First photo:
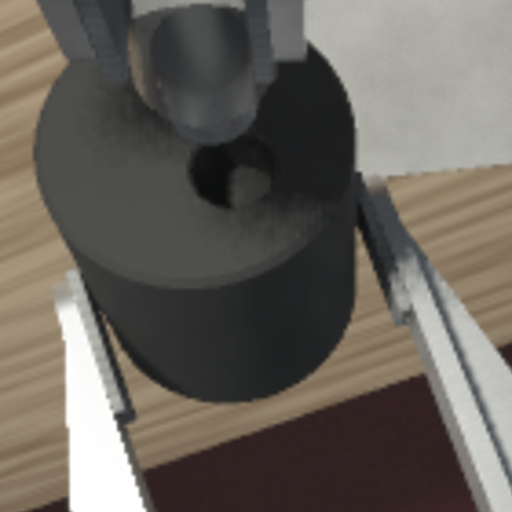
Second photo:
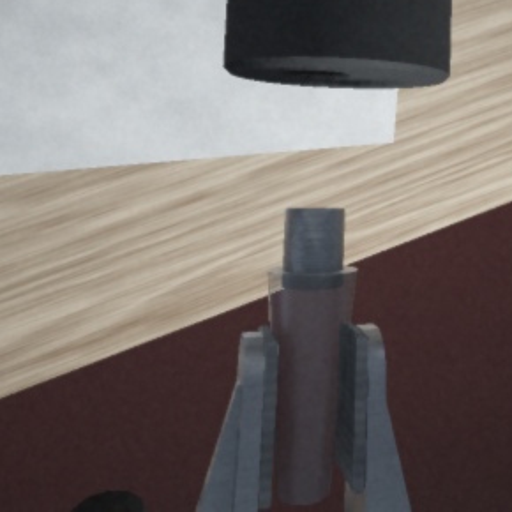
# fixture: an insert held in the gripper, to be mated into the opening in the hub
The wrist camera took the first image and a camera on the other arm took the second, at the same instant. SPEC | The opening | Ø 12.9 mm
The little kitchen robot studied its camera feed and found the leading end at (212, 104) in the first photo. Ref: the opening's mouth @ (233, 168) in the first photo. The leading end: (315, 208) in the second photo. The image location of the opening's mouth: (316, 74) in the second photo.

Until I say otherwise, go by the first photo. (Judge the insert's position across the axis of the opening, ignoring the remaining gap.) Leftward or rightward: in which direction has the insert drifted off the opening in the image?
Leftward

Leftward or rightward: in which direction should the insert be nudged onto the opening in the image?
Rightward

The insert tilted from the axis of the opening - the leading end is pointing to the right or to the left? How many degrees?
0.0 degrees

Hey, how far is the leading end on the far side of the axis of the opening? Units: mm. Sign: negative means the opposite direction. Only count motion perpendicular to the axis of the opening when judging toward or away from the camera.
-5.2
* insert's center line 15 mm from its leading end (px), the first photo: (200, 46)
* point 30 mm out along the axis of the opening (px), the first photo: (210, 57)
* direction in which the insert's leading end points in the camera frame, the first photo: [-0.02, 0.27, 0.96]
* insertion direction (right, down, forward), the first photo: [-0.01, 0.35, 0.94]
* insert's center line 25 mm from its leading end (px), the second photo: (310, 341)
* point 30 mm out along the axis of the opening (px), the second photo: (310, 218)
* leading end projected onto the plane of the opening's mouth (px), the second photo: (321, 71)
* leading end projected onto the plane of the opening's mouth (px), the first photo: (232, 199)
